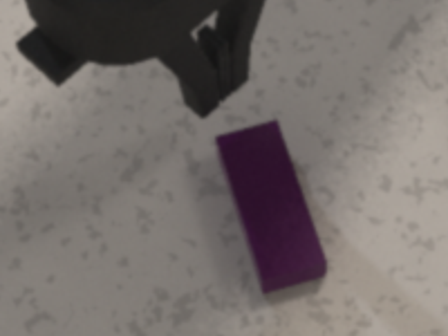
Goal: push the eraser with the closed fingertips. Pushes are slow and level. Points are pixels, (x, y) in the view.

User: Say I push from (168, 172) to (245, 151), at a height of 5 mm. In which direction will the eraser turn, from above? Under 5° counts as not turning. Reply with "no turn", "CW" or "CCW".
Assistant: CW

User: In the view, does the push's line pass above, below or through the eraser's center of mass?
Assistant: Above it

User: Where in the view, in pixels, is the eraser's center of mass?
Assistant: (270, 205)

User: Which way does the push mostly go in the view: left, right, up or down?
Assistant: right
